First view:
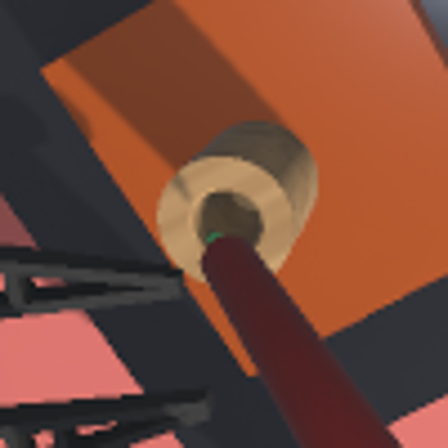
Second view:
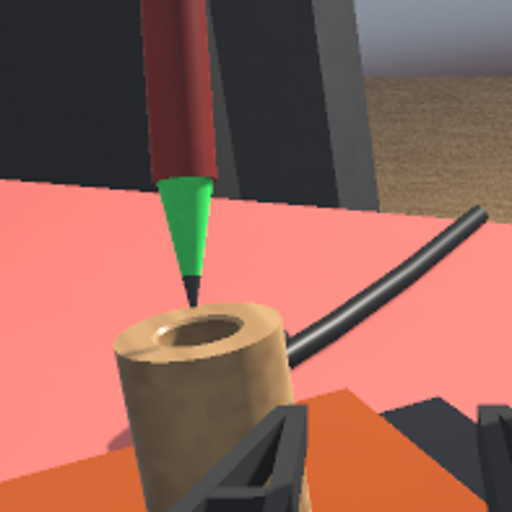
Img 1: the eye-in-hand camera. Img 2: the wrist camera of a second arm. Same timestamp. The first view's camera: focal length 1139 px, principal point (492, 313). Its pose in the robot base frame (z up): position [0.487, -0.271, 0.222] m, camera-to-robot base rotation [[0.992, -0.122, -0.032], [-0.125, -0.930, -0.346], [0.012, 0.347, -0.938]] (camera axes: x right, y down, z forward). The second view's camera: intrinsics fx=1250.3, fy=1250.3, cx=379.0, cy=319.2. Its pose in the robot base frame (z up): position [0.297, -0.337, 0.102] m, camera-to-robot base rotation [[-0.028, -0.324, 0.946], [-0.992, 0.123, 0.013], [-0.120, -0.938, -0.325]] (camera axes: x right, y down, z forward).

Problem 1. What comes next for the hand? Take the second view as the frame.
Tilt the gripped pen's rear end 6° to the left and 21° nearer to the camera, pivoting on its leading end. Move the gripped pen 2 mm further from the camera. Then push it straight in.
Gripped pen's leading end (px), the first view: (210, 233)
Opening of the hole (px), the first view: (226, 223)
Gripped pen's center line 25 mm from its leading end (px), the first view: (242, 282)
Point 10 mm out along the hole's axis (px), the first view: (211, 242)
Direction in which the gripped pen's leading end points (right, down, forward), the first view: [-0.38, -0.32, 0.87]
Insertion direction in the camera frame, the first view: [-0.01, -0.35, 0.94]
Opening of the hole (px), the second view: (198, 330)
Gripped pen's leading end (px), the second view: (193, 308)
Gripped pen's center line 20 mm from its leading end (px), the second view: (182, 144)
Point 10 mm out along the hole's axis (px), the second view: (184, 252)
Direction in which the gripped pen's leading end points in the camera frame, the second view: [0.07, 1.00, -0.05]
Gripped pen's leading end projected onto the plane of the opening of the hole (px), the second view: (198, 335)
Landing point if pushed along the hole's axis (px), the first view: (215, 226)
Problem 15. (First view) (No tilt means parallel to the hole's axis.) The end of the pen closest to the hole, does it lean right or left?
It leans left.
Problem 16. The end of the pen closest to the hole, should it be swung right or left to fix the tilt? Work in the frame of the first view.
It should be swung right.
